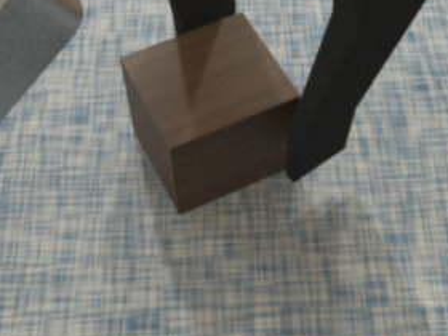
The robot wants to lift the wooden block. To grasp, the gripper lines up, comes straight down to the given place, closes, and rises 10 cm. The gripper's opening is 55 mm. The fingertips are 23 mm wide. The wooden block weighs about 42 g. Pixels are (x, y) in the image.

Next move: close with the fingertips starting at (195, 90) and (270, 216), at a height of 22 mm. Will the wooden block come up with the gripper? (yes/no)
no
